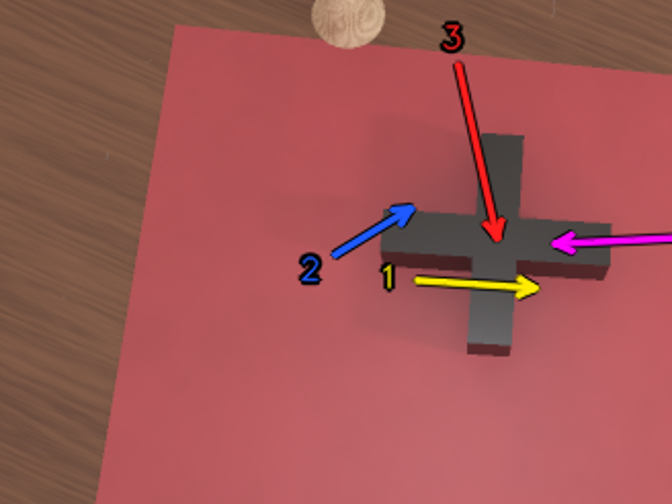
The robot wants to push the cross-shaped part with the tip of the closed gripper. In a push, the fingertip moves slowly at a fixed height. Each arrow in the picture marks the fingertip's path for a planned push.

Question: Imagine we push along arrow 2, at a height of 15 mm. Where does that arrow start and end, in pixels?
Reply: From [335, 254] to [410, 208]

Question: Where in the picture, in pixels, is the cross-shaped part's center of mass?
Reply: [495, 245]

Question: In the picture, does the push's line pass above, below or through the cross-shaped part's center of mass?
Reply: Above it

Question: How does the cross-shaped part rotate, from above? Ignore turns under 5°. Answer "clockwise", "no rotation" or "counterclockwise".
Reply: clockwise
